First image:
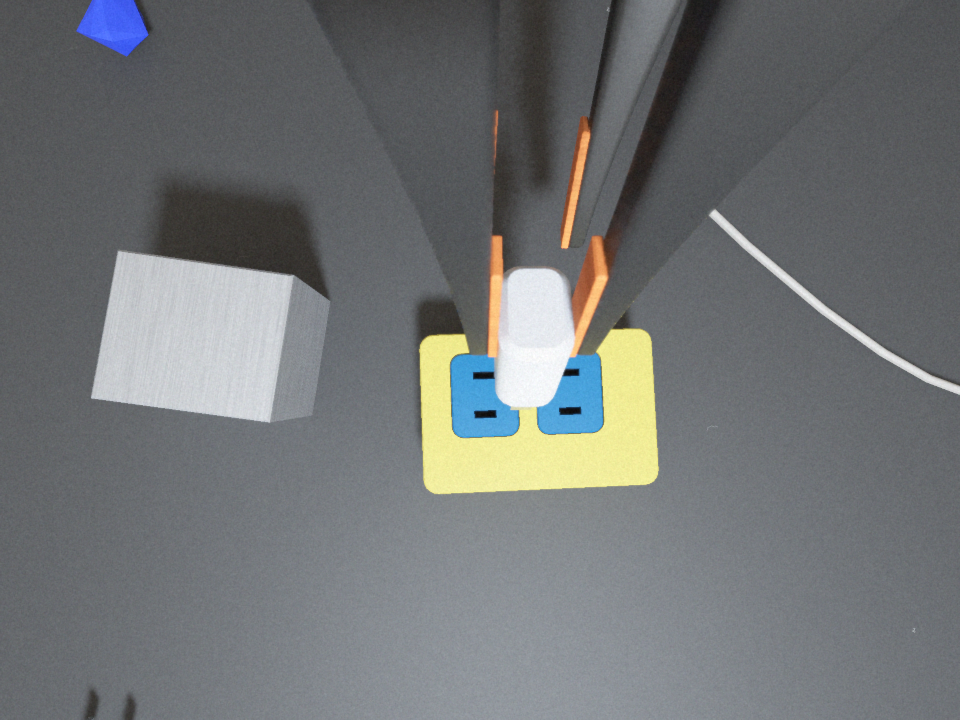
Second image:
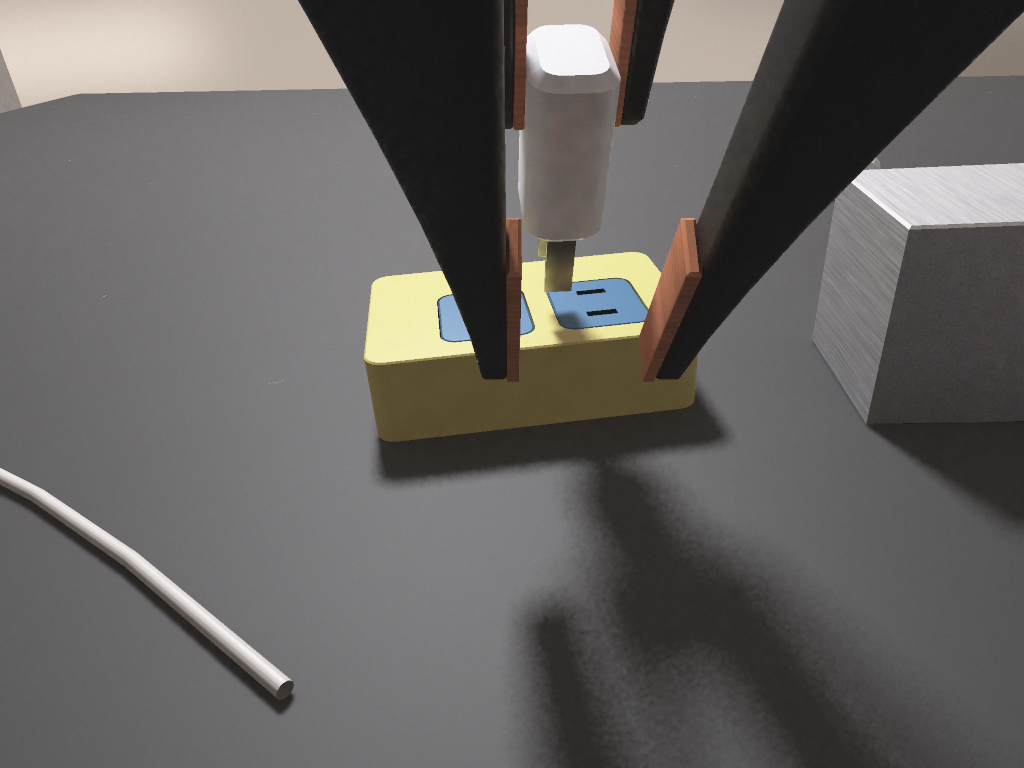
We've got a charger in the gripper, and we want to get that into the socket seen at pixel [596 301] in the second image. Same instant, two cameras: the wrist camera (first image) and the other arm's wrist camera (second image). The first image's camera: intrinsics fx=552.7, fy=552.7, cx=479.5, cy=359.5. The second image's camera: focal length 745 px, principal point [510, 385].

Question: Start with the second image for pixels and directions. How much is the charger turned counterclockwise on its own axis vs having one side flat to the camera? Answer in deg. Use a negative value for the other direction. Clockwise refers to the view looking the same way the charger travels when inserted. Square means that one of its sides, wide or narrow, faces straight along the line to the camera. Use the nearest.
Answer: 10

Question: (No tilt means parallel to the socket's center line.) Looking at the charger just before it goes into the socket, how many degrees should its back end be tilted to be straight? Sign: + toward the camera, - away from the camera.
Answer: -19°

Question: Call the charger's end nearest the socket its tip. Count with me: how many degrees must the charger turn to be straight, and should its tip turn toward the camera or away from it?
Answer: 19 degrees, toward the camera.

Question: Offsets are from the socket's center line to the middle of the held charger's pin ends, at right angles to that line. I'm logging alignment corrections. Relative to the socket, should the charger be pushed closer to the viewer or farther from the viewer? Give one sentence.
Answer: It should be pushed farther from the viewer.

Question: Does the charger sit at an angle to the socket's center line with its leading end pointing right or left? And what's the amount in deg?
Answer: 5° left

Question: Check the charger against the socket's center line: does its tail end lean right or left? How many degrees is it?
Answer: 5° right

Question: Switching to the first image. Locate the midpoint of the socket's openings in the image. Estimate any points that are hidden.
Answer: [484, 394]

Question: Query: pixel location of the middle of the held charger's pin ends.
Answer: [520, 388]

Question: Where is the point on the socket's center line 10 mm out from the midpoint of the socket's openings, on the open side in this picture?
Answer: [486, 394]

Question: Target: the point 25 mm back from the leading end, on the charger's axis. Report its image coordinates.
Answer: [526, 357]

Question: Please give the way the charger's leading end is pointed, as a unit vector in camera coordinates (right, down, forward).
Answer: [0.00, 0.38, 0.92]

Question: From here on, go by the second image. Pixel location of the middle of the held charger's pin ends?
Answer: [554, 272]

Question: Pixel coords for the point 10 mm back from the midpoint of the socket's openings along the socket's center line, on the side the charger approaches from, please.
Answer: [596, 263]

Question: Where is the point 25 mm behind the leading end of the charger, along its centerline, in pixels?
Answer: [560, 182]

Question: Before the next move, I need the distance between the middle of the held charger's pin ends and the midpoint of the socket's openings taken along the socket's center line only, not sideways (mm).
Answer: 9

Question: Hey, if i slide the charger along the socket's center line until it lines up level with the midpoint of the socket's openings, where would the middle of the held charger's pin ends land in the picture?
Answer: [555, 308]

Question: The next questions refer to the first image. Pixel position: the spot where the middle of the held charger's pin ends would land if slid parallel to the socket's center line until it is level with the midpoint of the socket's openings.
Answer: [516, 388]
